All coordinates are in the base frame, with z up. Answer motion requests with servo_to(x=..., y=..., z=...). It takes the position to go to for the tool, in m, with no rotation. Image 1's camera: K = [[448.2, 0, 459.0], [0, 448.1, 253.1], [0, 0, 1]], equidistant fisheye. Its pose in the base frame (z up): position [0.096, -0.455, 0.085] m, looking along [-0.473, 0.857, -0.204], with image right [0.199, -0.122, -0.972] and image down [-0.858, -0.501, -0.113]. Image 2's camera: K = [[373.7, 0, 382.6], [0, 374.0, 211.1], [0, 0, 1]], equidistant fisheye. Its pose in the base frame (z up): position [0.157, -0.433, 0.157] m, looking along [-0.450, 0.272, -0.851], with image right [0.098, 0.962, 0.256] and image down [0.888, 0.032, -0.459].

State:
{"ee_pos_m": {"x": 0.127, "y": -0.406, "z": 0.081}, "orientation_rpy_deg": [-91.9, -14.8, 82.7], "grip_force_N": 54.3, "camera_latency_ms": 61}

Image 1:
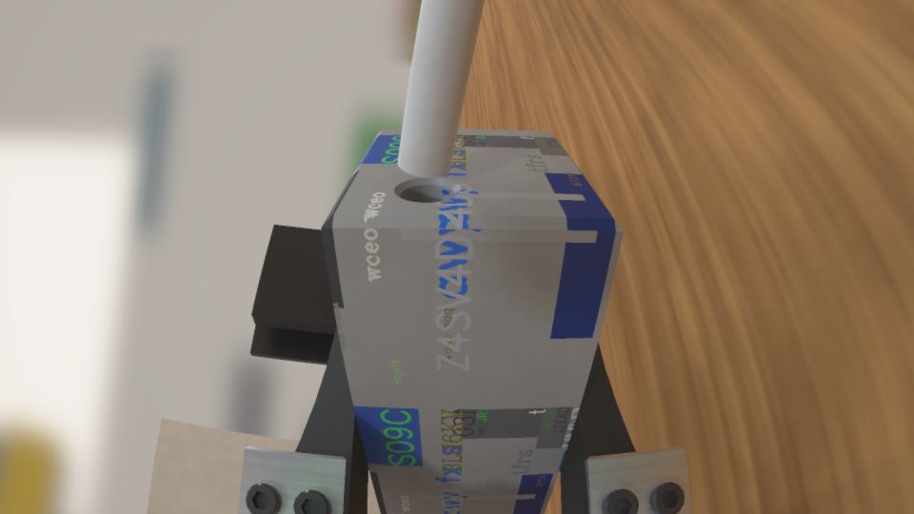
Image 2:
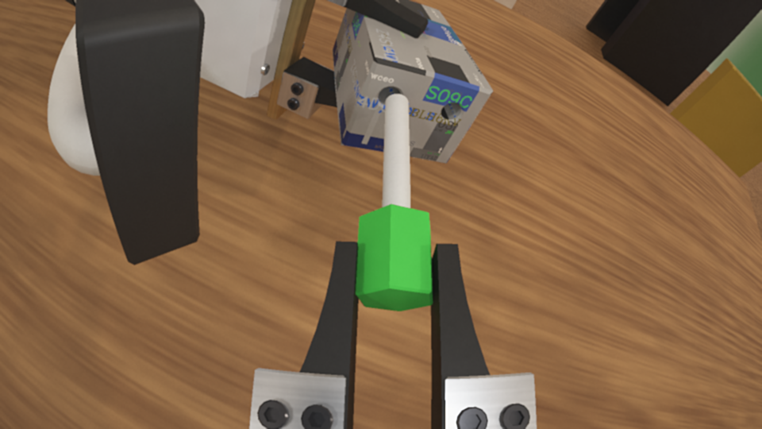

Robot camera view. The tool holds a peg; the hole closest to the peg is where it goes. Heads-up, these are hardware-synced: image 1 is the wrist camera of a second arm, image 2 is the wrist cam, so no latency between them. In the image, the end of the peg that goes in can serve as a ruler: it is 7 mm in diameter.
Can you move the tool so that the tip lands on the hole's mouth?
servo_to(x=0.124, y=-0.408, z=0.080)
